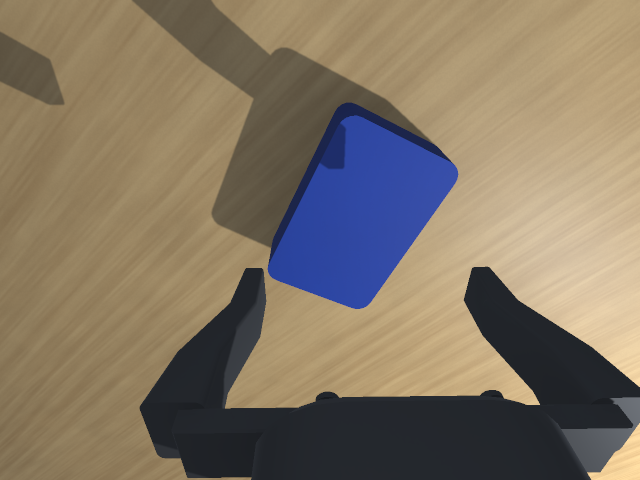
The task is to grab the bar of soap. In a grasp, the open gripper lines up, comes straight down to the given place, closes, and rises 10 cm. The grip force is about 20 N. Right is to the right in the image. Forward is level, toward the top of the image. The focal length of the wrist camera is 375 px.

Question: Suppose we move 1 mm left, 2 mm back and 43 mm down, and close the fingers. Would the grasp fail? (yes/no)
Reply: yes

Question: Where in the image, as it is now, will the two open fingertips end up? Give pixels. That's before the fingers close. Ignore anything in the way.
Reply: (274, 233) and (433, 233)

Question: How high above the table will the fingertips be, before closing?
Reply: 30 mm

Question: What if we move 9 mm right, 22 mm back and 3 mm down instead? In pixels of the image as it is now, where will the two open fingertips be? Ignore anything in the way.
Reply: (292, 323) and (476, 321)

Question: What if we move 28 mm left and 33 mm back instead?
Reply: (203, 349) and (385, 347)

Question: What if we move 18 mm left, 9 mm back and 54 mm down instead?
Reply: (242, 234) and (391, 234)

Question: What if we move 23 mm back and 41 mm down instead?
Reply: (277, 271) and (429, 270)
